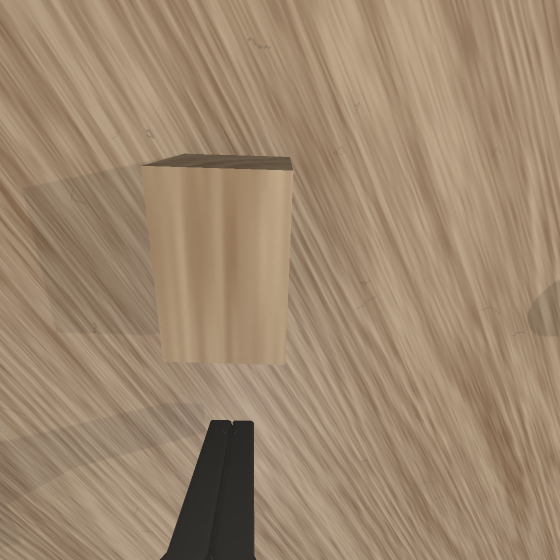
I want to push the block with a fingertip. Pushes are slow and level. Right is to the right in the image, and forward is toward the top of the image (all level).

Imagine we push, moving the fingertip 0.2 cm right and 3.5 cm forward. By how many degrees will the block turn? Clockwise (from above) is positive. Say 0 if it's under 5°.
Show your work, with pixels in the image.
The push goes from (232, 436) to (233, 303).
In the image, it goes mostly up.
The center of mass is at (231, 251).
The push's line passes through the center of mass.
Pushing up, through the center of mass, slides it with almost no turn.
Answer: 0
